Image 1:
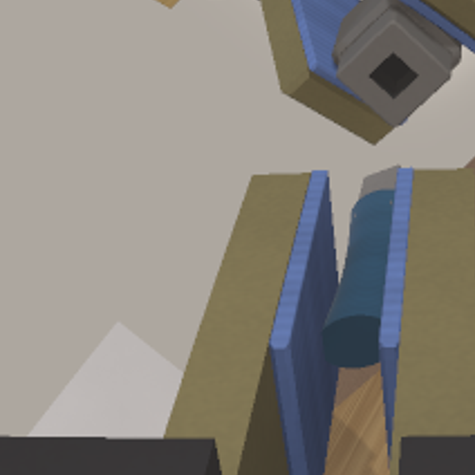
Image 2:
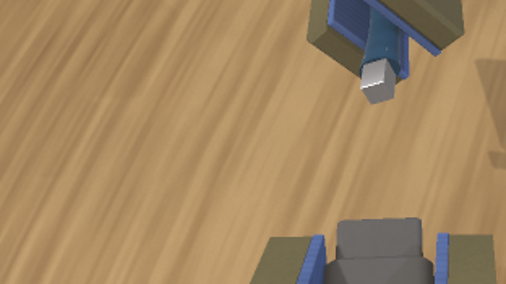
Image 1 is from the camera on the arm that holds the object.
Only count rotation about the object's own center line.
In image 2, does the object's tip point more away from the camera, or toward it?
toward
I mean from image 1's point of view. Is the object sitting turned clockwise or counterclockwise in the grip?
counterclockwise
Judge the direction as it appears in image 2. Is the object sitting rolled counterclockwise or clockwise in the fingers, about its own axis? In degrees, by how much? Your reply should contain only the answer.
clockwise, 22°
